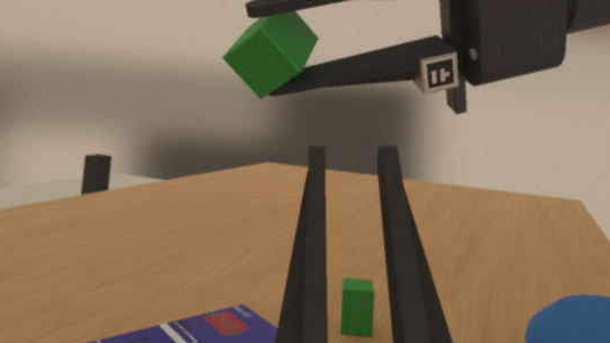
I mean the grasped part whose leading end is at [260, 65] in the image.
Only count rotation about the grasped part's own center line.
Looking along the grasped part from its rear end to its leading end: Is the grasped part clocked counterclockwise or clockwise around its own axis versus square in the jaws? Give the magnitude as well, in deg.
Clockwise, 30 degrees
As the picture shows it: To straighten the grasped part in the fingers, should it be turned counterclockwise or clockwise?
Clockwise
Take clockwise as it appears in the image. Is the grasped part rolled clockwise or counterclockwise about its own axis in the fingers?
Counterclockwise
